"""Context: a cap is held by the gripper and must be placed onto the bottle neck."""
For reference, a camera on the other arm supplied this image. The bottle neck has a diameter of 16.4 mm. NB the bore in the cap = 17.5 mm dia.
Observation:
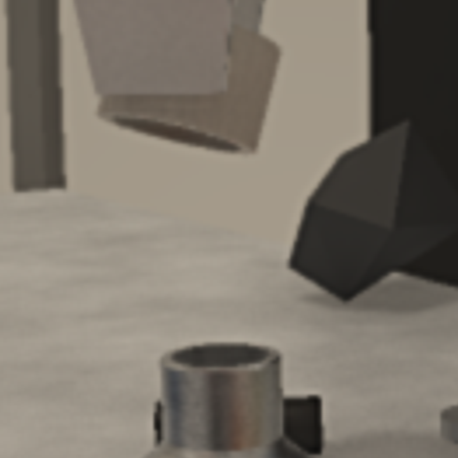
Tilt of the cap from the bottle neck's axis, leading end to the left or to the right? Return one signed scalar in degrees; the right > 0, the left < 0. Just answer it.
-16
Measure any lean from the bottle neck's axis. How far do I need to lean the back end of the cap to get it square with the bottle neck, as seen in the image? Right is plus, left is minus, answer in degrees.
-16°
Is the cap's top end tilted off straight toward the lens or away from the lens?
Away from the lens, 10 degrees.
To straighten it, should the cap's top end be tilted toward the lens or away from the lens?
Toward the lens, 10 degrees.
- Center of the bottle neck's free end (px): [220, 355]
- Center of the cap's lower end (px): [176, 134]
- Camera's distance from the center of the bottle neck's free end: 16.0 cm
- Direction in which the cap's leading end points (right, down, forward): [-0.23, 0.97, 0.05]
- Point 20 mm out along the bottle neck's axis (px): [215, 206]
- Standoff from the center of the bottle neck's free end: 2.96 cm
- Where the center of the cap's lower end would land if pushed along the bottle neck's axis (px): [184, 355]
